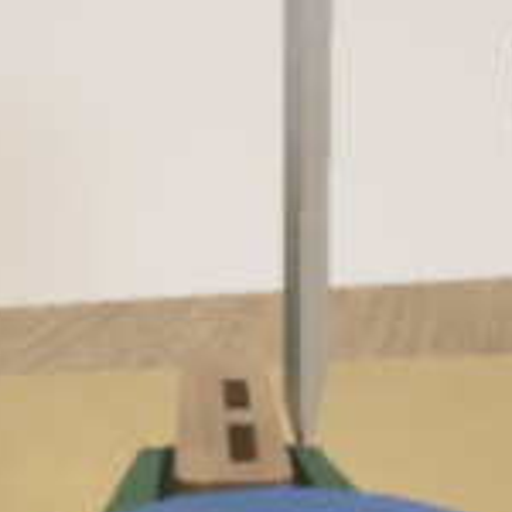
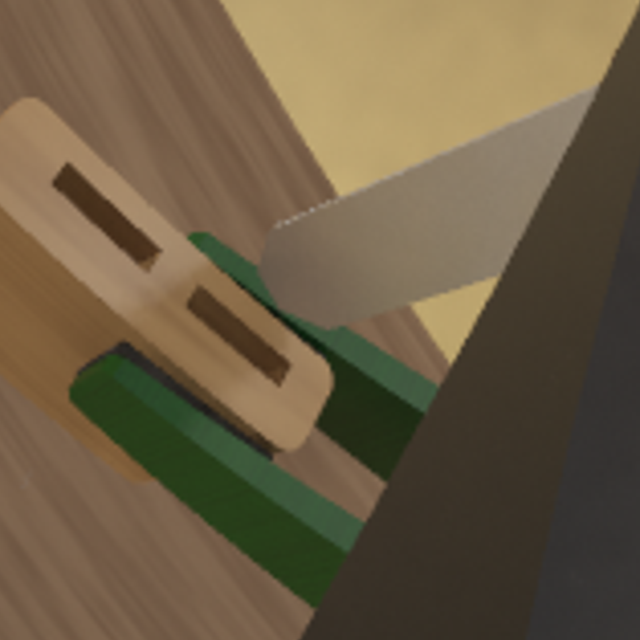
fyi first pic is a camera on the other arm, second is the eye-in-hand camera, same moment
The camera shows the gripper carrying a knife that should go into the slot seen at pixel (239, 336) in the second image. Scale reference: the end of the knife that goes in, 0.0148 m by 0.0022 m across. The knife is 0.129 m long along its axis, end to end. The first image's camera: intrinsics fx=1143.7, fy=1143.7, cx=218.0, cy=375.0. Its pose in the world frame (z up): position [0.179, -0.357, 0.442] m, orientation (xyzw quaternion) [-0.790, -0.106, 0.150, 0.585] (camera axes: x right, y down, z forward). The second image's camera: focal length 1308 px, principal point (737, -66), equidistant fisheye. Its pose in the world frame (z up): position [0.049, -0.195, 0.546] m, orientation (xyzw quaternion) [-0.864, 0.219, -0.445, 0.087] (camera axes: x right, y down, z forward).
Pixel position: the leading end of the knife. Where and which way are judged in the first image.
(306, 440)
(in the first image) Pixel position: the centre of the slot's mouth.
(242, 442)
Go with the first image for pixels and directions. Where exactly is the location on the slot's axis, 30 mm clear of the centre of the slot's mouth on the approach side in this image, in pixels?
(242, 223)
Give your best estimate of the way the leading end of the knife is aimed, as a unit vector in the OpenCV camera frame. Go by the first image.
[0.02, 0.96, 0.30]
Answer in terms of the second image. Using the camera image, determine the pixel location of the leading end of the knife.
(271, 288)
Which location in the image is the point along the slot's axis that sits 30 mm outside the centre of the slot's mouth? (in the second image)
(370, 285)
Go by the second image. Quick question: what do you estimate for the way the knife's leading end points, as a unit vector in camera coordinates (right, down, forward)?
[-0.77, 0.38, 0.51]
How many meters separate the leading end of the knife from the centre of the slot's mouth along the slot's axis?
0.000 m
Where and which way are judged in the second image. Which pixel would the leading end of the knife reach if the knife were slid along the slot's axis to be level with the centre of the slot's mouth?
(270, 289)
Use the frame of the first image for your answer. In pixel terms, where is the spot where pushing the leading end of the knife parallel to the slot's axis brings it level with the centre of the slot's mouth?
(306, 442)
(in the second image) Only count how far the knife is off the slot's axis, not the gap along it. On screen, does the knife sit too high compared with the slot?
Yes
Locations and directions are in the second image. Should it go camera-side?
Yes.
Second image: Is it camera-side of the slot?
No.
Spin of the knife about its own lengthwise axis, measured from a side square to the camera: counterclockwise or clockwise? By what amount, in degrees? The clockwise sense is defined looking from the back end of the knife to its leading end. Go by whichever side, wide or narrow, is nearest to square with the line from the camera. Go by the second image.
counterclockwise, 12.0 deg
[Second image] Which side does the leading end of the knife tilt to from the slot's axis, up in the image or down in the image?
up
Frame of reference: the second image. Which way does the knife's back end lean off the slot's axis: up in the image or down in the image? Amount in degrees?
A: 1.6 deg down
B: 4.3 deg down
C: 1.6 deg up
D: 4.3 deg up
A
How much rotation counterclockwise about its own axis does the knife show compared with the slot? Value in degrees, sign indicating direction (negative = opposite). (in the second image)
-20.2
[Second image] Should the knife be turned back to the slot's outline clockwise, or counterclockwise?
counterclockwise
